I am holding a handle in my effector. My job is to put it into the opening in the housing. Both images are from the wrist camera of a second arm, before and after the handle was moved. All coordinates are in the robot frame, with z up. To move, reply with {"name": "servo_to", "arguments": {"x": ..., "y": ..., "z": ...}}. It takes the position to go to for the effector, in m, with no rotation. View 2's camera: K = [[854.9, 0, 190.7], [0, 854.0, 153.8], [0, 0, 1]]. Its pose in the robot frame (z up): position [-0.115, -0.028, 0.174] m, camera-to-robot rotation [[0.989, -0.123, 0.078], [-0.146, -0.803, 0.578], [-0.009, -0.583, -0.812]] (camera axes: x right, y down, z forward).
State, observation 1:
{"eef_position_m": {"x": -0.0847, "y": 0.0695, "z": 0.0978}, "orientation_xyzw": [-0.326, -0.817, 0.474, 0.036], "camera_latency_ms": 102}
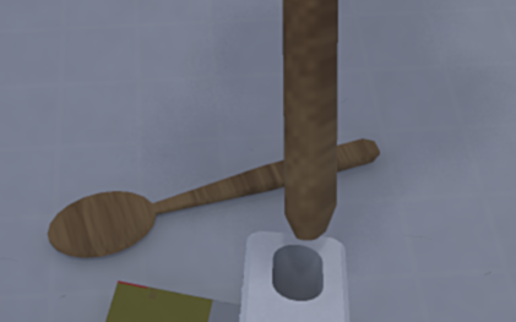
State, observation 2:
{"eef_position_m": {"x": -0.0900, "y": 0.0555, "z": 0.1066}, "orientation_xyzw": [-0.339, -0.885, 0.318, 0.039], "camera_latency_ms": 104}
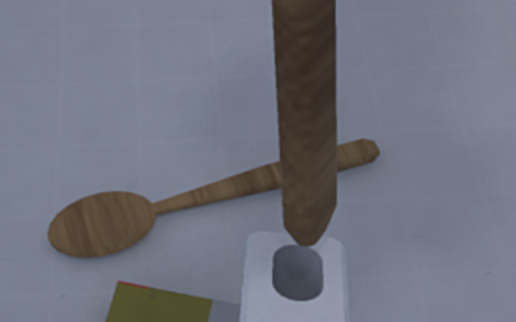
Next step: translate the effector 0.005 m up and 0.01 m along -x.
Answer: {"name": "servo_to", "arguments": {"x": -0.1000, "y": 0.0555, "z": 0.1116}}
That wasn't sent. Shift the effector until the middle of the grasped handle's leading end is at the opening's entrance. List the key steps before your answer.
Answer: Now at {"x": -0.0900, "y": 0.0555, "z": 0.1066}
Move by {"x": -0.0027, "y": -0.0042, "z": -0.0039}
x: -0.0900 - 0.0027 = -0.0927
y: 0.0555 - 0.0042 = 0.0513
z: 0.1066 - 0.0039 = 0.1027
Final answer: {"name": "servo_to", "arguments": {"x": -0.0927, "y": 0.0513, "z": 0.1027}}
